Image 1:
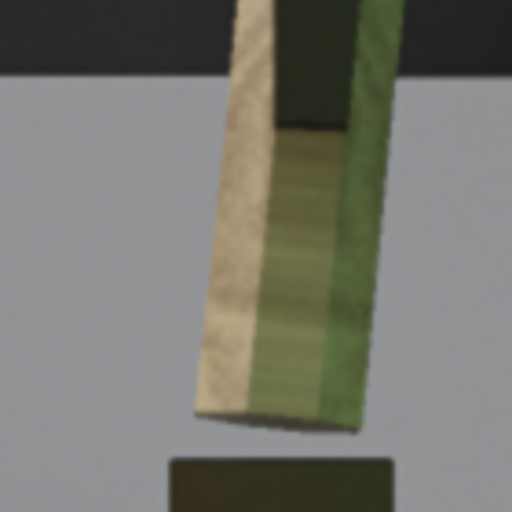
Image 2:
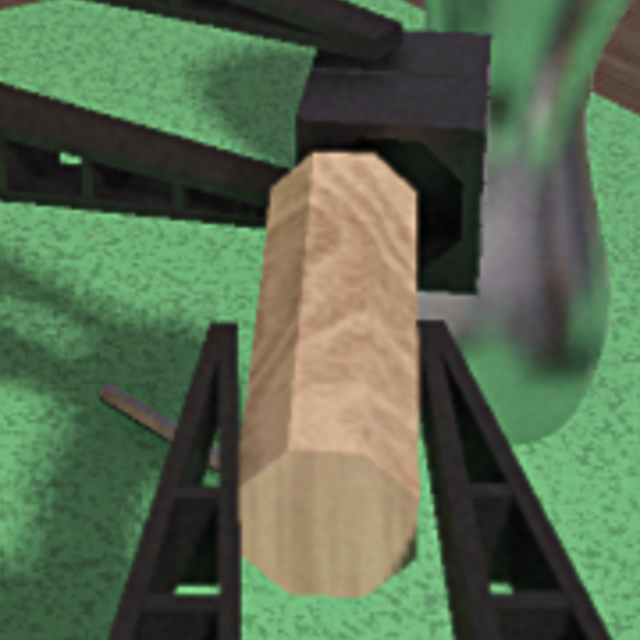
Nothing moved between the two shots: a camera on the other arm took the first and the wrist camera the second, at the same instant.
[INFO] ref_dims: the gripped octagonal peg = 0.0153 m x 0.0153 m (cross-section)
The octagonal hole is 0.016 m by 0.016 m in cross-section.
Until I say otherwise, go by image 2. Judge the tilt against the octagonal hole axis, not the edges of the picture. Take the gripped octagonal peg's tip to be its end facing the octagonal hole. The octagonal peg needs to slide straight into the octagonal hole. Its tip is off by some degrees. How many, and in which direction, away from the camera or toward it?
5.4 degrees, toward the camera.

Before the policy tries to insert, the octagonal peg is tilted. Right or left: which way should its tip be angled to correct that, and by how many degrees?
Right, 4.8 degrees

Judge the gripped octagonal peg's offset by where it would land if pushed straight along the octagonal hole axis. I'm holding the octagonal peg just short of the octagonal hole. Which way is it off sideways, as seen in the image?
Left.
